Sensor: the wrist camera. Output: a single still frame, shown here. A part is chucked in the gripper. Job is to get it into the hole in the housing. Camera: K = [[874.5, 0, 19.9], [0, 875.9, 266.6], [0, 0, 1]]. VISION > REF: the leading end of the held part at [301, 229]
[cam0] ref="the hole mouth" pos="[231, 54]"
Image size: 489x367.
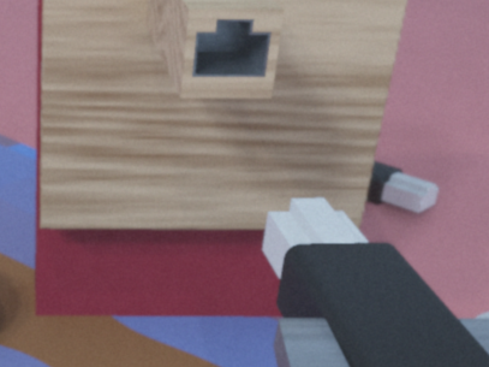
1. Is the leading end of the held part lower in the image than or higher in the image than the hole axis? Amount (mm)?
19.4 mm lower
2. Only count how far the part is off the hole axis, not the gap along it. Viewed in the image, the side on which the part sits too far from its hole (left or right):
Right
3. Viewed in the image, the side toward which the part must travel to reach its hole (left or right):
Left
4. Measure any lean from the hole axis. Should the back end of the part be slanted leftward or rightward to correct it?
It should be slanted leftward.
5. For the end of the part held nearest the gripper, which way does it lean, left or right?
right
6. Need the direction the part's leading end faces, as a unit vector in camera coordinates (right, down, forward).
[-0.03, -0.48, 0.88]
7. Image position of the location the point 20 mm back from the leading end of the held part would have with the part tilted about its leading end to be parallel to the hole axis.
[341, 295]
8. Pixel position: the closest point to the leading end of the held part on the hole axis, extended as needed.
[272, 110]
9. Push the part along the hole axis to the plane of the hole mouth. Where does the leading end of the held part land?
[257, 158]
